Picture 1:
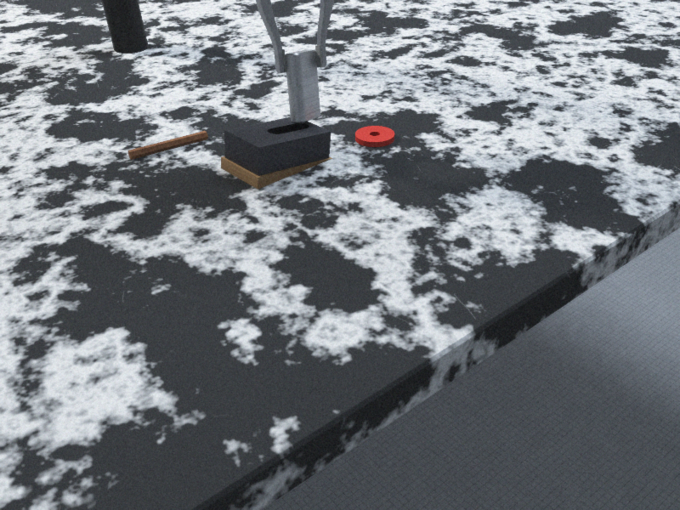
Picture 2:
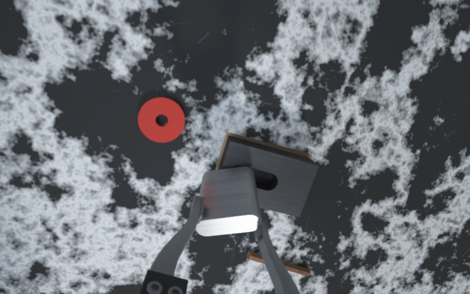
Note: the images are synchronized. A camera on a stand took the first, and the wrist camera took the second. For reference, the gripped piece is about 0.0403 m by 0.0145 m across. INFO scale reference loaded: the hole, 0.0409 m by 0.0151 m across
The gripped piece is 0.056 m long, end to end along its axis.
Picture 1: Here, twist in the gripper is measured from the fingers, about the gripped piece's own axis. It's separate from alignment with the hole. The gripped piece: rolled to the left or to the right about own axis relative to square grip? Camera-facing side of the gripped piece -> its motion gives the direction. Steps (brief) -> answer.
Across its leading end, its midline runs from (299, 119) to (312, 119)
Square in the fingers, that would run from (302, 118) to (310, 119)
So it's rolled about 30° to the right
Answer: right
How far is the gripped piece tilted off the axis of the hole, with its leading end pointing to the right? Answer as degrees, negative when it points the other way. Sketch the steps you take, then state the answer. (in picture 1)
Leading end at (306, 119)
50 mm back along its center line: (301, 59)
If it were straight, that would be at (309, 60)
The difference has a component of 8.1 px to the left
At about 1.21 px/mm, that's 8.1 / 1.21 = 6.7 mm
Its tail end leans asin(6.7 / 50) = 8° that way, so its leading end points to the right
Answer: +8
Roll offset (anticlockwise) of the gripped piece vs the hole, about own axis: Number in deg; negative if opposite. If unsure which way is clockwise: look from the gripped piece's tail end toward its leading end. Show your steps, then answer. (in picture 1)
Across its leading end, its midline runs from (299, 119) to (312, 119)
Matched to the hole, that would run from (301, 118) to (310, 119)
So it's rolled about 25° anticlockwise
Answer: +25
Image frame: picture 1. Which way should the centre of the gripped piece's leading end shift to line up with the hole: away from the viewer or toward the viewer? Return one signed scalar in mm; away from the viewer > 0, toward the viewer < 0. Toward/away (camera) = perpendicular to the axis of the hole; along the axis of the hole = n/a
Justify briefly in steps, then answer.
Picture 1: leading end at (306, 119), hole at (288, 128)
Picture 2: leading end at (228, 175), hole at (253, 178)
Let g be the gap along the axis, d the offset away from picture 1's camera, and s the offset to the right in picture 1
s ≈ 14.4 mm
In picture 1 it looks 8.6 mm out along the axis: 0.95 g + 0.32 d = 8.6
In picture 2 it looks -17.4 mm across the axis (right is positive): -0.98 d - 0.17 s = -17.4
Solving: g = 3.9 mm, d = 15.3 mm
Answer: -15.3
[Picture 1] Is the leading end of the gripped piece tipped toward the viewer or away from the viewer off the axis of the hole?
toward
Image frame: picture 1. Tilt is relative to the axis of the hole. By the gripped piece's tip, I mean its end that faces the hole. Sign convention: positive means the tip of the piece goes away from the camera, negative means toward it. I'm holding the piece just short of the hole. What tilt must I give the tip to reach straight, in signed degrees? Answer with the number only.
9
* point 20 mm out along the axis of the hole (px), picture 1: (289, 105)
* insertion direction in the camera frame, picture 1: [-0.07, 0.88, 0.48]
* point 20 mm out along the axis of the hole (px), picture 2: (257, 187)
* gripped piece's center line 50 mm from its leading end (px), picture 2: (228, 218)
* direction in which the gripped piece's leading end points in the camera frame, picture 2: [-0.02, -0.43, 0.90]
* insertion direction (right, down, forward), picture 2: [-0.08, -0.23, 0.97]
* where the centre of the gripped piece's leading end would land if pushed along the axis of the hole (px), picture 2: (227, 174)
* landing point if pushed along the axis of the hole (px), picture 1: (305, 123)
